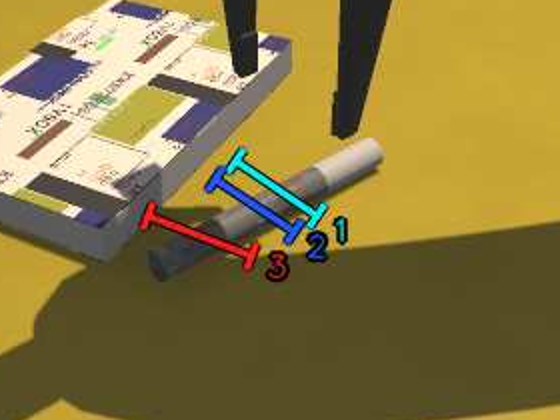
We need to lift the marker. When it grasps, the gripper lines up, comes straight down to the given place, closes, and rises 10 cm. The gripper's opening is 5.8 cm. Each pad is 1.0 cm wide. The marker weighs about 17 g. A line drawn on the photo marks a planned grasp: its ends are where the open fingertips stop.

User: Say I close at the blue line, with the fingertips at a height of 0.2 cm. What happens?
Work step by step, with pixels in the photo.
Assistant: Open fingertips: [215, 179] and [294, 231]
Way in: clear.
The fingers overlap it by 1.4 cm from their tips.
Width at the pads: 1.5 cm
Once gripped, the pads press on it head-on.
Weight: about 17 g
Center of mass: [272, 204], 0.2 cm horizontally from the middle of where it's gripped
The pads can hold that.
Answer: It's held firmly, and lifts cleanly.
